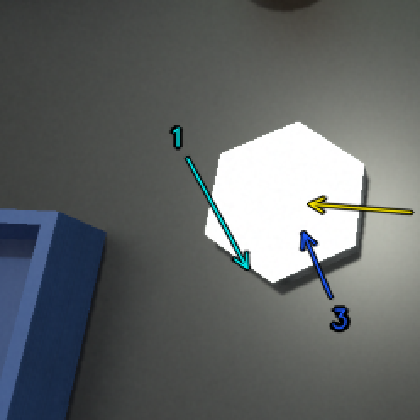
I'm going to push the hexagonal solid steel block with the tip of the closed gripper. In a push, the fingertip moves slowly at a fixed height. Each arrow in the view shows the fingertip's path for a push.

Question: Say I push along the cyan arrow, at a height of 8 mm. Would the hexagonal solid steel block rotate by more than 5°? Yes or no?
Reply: Yes
